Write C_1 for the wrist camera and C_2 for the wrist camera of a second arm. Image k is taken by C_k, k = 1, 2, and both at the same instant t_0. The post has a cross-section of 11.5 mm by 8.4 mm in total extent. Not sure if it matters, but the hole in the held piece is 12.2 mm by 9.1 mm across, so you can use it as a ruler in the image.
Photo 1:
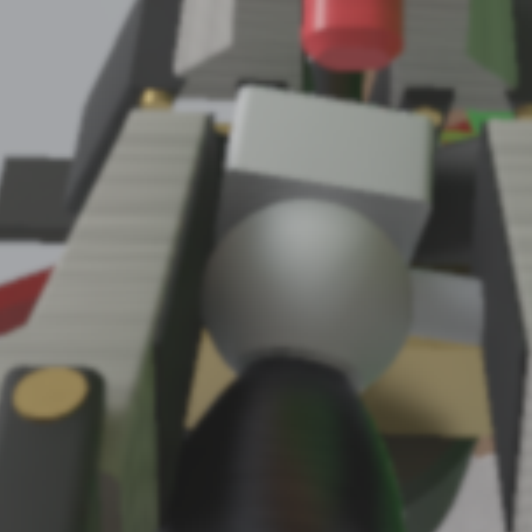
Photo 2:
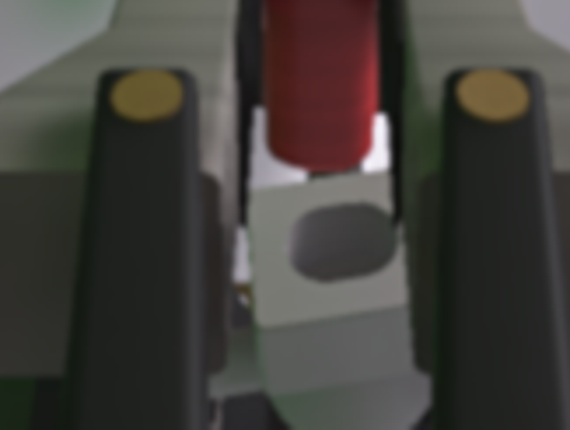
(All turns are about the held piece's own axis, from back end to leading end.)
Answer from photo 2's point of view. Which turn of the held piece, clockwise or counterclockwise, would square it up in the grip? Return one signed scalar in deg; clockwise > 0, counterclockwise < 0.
8.2
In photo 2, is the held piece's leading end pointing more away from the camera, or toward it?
toward
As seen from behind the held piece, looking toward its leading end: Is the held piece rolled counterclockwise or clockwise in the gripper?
clockwise
